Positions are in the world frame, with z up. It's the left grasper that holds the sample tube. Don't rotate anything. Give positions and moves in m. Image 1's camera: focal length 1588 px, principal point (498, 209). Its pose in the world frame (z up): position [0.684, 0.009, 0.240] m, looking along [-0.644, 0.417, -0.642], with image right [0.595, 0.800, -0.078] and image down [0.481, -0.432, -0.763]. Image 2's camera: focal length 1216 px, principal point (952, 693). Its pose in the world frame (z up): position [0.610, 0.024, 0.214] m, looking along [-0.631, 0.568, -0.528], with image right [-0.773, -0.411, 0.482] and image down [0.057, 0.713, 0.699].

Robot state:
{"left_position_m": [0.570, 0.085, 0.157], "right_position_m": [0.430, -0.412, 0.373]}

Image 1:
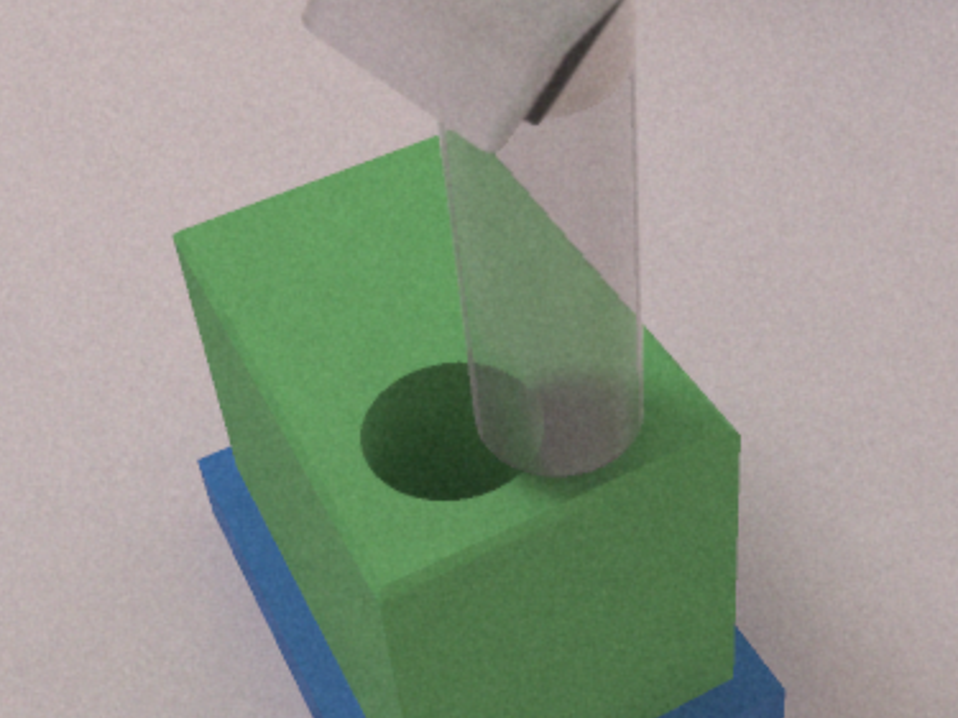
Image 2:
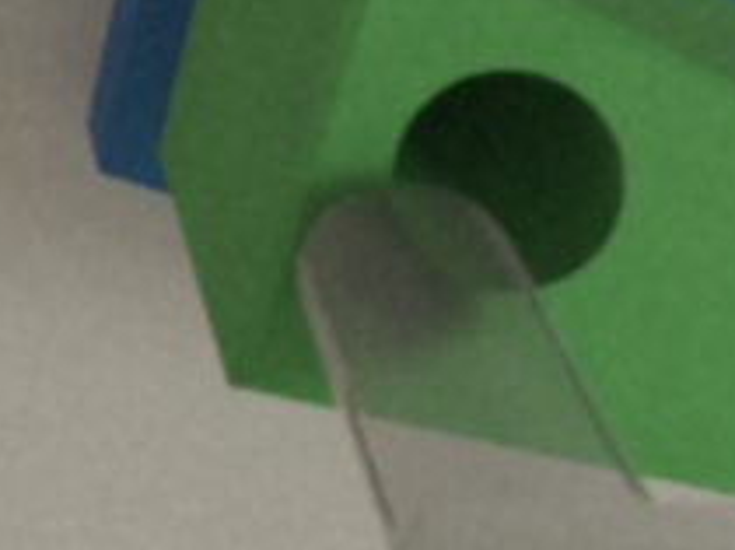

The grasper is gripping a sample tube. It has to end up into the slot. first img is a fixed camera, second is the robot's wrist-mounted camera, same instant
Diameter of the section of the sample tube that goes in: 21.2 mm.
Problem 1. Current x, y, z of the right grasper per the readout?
[0.430, -0.412, 0.373]
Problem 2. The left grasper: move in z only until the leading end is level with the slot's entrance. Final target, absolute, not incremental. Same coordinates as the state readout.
[0.570, 0.085, 0.154]
